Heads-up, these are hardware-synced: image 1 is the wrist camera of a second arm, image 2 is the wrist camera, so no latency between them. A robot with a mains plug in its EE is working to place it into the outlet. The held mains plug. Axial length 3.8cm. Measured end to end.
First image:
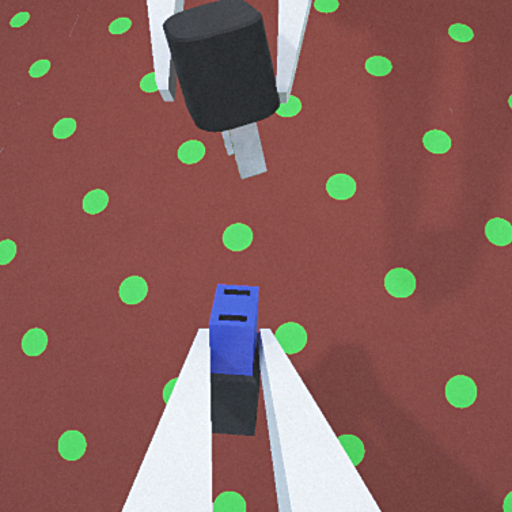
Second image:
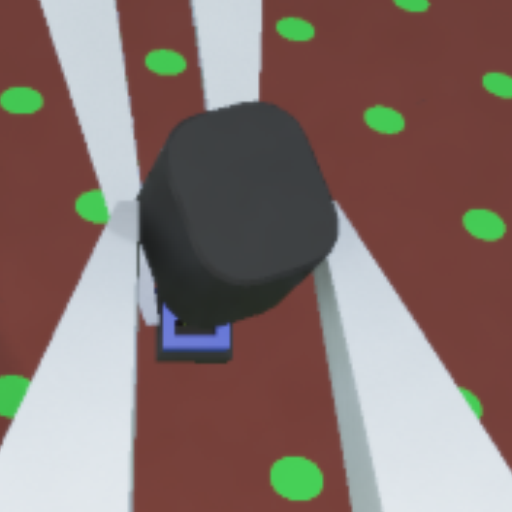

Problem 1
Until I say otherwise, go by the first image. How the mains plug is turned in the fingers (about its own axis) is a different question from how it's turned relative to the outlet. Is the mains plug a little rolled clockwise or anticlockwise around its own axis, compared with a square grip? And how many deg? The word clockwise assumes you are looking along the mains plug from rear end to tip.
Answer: anticlockwise, 20.3 degrees
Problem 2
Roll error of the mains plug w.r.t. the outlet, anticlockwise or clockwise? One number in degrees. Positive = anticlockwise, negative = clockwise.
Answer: 19.2
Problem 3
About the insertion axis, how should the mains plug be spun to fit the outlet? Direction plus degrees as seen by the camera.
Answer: CW 19.2°
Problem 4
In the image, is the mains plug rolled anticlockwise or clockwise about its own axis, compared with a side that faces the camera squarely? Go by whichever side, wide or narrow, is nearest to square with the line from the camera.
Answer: anticlockwise
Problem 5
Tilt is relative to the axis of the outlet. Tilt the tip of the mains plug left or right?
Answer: Left
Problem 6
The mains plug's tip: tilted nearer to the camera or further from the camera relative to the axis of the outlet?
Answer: further
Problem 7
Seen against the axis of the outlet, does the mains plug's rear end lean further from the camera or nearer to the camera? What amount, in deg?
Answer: nearer, 10.2 degrees
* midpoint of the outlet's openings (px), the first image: x=235, y=304
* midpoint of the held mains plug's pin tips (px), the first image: x=246, y=162
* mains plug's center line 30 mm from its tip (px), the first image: x=218, y=51
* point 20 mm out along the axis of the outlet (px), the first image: x=235, y=241
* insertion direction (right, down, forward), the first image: [0.02, 0.79, 0.61]
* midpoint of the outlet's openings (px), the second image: x=196, y=293
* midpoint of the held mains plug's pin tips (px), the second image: x=187, y=276
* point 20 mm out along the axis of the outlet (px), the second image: x=199, y=282
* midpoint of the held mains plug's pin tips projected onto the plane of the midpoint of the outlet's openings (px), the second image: x=182, y=298
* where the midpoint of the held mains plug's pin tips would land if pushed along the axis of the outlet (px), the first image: x=244, y=303
